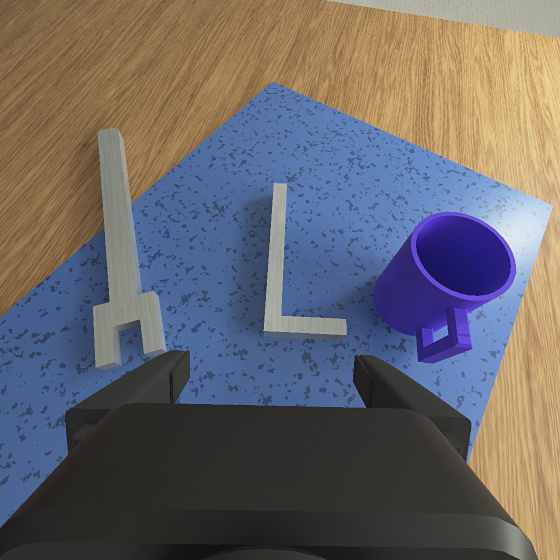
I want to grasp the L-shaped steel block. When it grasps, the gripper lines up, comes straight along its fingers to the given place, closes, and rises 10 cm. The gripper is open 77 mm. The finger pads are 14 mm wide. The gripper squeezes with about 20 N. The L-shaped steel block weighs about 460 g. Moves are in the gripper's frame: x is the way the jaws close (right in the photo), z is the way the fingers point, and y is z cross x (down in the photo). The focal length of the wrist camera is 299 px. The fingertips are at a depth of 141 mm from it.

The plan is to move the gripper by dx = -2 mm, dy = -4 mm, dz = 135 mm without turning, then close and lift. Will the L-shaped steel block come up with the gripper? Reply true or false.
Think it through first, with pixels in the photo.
Open fingertips: [229, 295] and [313, 297]
Their height above the table: 9 mm
Way in: clear.
The fingers overlap it by 17 mm from their tips.
Width at the pads: 14 mm
Once gripped, the pads press on it head-on.
Weight: about 460 g
Center of mass: [284, 270]
The pads can hold that.
Answer: true
